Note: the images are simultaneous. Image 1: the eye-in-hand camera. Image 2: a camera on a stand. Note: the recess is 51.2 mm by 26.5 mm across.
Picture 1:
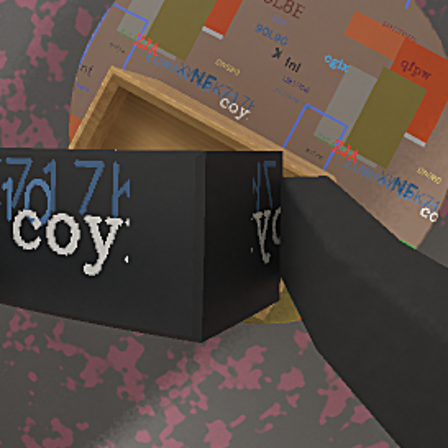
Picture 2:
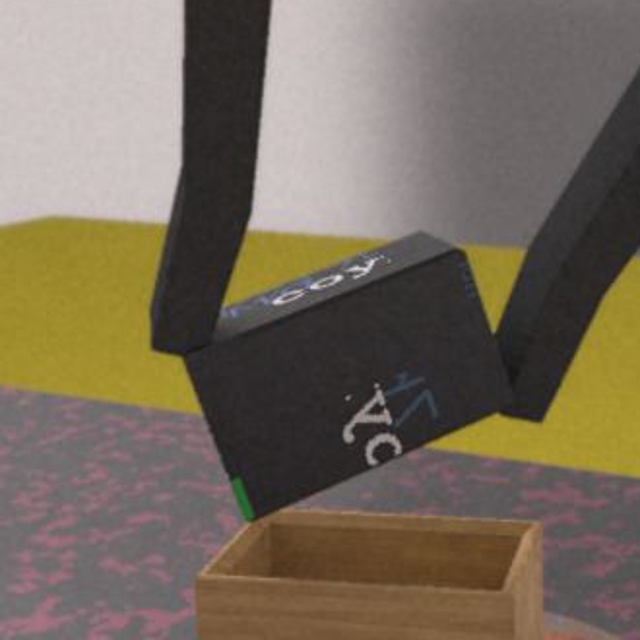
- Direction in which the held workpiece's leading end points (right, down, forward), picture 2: [0.30, 0.93, 0.19]

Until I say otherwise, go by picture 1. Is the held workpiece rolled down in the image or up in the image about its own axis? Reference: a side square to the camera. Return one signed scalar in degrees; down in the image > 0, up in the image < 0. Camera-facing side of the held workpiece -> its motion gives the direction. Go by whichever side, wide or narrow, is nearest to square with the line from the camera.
+11

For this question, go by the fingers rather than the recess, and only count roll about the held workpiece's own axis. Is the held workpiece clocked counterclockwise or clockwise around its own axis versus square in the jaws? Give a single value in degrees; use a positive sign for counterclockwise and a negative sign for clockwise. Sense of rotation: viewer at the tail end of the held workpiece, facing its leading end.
-1
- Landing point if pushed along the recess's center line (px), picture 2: x=373, y=554
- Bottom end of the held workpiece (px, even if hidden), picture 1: x=157, y=218
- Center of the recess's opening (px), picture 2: x=376, y=547
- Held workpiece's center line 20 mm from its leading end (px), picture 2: x=334, y=344
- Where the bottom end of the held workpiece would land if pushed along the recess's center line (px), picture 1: x=179, y=206
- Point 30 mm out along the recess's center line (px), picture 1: x=153, y=208
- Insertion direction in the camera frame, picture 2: [0.01, 0.99, 0.12]
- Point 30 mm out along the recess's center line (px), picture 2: x=373, y=391

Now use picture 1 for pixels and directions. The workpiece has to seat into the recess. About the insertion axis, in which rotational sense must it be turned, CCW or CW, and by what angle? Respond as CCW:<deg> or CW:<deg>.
CW:29
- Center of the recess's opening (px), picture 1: x=186, y=192

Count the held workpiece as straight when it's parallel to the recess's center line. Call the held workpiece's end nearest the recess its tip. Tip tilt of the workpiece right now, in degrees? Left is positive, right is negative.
-17°

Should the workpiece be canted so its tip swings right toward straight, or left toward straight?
Left

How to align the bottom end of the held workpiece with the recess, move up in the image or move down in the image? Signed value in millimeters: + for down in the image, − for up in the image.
-2.9
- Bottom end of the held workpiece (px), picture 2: x=370, y=444
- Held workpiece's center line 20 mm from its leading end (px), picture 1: x=94, y=227
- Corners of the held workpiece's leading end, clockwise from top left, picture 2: x=234, y=479, x=471, y=377, x=510, y=407, x=252, y=522

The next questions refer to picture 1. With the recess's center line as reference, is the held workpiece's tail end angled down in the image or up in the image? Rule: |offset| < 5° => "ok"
ok

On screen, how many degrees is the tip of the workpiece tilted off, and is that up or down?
2°, down

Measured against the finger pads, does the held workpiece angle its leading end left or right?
Right

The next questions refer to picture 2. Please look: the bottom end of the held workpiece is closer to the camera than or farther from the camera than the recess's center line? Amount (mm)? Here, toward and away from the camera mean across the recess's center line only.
3.2 mm closer

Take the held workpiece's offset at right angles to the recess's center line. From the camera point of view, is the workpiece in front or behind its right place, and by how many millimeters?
In front, 3.2 mm

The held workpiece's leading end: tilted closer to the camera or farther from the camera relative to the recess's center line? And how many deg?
2° farther

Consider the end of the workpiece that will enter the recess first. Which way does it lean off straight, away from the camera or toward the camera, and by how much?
Away from the camera, 2°
